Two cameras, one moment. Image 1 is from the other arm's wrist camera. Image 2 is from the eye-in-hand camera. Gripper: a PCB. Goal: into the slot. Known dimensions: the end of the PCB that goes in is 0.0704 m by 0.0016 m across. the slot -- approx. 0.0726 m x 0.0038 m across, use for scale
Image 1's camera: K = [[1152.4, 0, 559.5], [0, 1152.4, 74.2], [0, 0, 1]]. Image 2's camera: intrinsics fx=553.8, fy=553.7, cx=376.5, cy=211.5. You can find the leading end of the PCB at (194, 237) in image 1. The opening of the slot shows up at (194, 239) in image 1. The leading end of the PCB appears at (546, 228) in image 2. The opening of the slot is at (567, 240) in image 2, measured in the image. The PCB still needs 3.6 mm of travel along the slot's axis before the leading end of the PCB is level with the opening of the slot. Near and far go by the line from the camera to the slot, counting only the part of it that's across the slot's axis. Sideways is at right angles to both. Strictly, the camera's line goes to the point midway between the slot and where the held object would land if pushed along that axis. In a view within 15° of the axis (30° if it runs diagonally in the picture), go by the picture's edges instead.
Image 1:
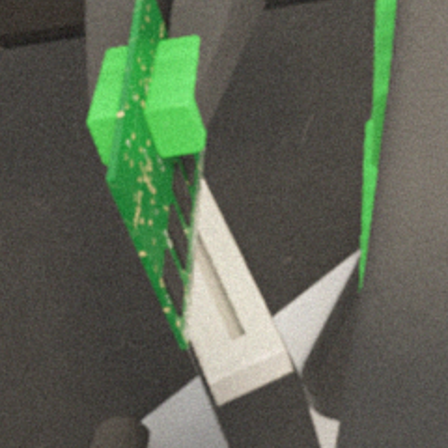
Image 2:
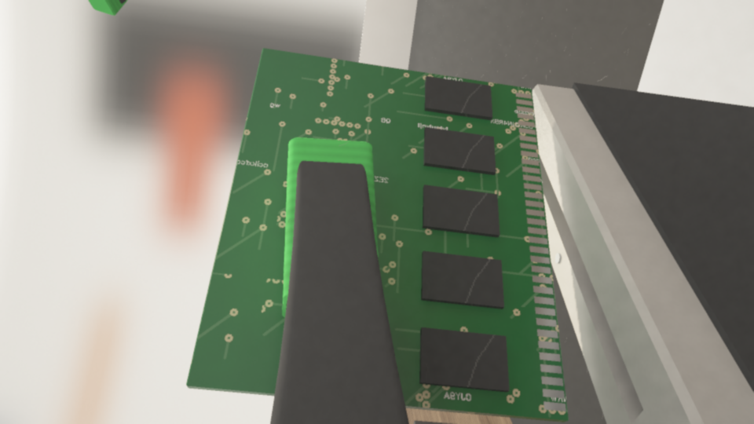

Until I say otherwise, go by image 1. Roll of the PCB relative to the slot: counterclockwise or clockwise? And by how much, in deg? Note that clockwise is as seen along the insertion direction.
clockwise, 20.7°
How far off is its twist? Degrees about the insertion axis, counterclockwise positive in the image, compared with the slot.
-20.7
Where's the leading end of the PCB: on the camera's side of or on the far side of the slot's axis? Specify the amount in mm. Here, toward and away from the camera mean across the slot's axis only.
camera's side, 2.8 mm
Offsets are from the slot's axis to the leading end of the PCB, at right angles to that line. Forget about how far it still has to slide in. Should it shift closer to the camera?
No
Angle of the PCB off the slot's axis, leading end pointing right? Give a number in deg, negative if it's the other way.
1.0
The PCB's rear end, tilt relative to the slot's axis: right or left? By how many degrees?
left, 1.0°
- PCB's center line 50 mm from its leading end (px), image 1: (140, 97)
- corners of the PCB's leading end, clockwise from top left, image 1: (199, 146), (204, 145), (188, 344), (182, 345)
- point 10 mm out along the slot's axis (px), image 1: (185, 214)
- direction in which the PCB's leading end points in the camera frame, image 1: [0.04, 0.74, 0.67]
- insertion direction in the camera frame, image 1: [0.02, 0.75, 0.66]
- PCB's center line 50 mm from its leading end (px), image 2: (284, 195)
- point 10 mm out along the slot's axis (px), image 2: (516, 234)
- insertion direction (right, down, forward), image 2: [0.99, 0.11, 0.09]
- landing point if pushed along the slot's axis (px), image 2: (564, 230)
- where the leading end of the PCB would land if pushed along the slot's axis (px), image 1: (197, 246)
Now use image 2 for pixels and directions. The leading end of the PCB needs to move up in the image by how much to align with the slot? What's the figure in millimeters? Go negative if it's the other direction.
-1.8
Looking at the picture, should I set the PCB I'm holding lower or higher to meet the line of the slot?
lower
